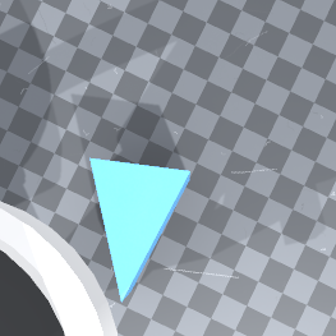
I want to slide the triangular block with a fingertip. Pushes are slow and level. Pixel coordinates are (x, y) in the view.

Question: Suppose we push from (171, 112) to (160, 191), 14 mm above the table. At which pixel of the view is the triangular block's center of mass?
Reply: (138, 211)

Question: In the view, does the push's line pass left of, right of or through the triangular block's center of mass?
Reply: Right of it

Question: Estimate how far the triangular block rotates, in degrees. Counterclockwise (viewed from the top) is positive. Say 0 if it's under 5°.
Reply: -27
